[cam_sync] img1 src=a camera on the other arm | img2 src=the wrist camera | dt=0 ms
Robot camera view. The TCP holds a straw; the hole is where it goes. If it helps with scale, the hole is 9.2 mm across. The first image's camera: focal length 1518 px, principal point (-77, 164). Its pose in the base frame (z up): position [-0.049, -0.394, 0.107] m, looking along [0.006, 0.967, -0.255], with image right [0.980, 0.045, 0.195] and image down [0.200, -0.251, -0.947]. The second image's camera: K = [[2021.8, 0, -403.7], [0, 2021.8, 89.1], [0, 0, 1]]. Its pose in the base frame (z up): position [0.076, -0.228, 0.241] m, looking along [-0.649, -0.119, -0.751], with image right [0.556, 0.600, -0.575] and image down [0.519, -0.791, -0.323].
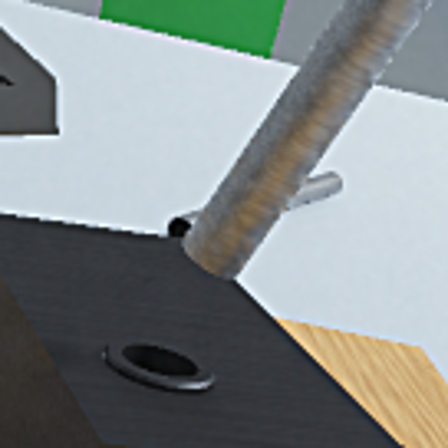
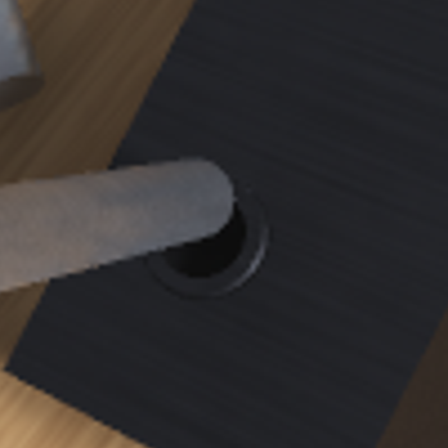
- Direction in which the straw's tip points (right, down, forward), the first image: [-0.44, 0.78, 0.45]
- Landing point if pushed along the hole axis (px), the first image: (184, 358)
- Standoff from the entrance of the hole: 12.9 mm
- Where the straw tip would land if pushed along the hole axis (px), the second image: (239, 234)
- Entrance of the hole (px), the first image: (160, 360)
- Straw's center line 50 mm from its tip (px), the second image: (15, 234)
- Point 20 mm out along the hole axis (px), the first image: (201, 199)
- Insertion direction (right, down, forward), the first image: [-0.19, 0.95, 0.26]
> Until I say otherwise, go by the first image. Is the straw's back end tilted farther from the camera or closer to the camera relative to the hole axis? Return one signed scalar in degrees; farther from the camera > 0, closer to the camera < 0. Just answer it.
-9.6
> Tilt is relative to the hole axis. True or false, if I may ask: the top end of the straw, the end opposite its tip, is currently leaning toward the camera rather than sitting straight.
True
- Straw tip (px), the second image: (193, 198)
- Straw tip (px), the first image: (210, 257)
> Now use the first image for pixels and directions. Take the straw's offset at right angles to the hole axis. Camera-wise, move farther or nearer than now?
Nearer
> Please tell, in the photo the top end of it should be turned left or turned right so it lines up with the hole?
left
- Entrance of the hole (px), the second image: (201, 234)
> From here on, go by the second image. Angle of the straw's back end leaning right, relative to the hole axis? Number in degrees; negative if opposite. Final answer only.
1.4
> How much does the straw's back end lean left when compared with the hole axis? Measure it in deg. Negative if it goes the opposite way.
-1.4
